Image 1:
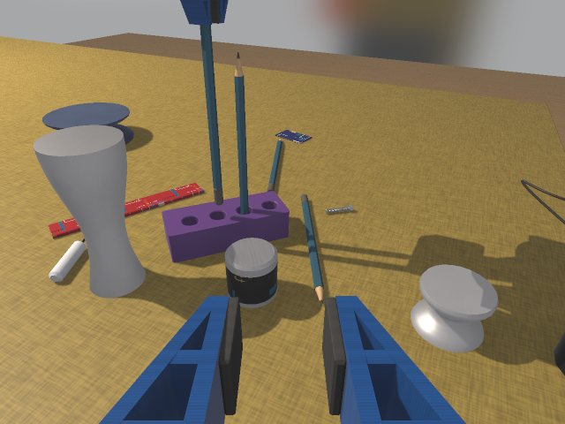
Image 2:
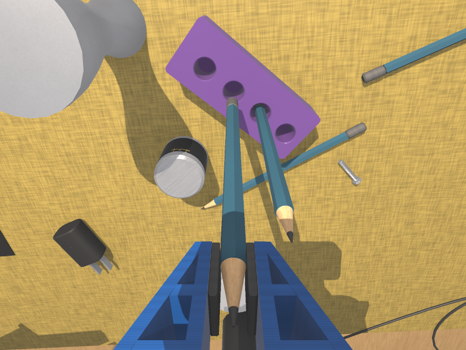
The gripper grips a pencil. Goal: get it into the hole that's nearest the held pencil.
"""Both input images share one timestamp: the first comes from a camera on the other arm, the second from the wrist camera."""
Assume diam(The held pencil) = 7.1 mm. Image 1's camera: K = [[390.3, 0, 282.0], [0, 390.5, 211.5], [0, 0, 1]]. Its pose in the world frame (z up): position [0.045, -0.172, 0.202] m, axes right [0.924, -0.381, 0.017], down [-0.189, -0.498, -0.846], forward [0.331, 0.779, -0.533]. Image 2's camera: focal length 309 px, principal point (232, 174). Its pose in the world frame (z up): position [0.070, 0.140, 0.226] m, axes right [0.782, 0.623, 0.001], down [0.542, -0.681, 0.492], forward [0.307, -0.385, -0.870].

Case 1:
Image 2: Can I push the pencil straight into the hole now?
Not yet. Shift the pencil 3 mm up in the image. Then guide it straight in.
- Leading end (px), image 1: (219, 203)
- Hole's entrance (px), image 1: (218, 215)
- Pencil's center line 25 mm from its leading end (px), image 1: (217, 175)
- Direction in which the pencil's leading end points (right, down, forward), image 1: [-0.02, 0.85, 0.53]
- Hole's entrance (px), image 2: (233, 92)
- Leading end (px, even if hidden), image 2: (232, 102)
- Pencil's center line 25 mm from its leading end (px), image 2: (232, 115)
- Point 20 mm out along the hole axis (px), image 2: (233, 101)
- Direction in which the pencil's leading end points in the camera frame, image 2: [0.00, -0.49, 0.87]
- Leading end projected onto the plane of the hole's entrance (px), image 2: (232, 96)
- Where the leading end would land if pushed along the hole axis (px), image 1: (220, 216)
